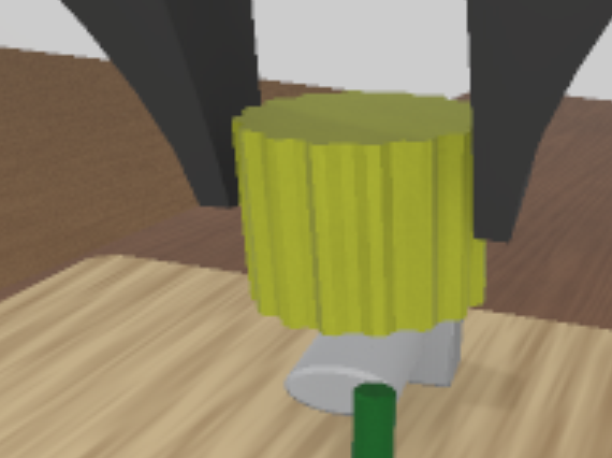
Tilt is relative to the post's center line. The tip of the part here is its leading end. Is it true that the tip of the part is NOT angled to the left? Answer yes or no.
yes
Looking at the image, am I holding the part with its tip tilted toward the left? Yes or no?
No
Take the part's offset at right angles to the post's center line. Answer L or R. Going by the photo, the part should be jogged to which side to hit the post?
R
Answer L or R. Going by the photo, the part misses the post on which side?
L
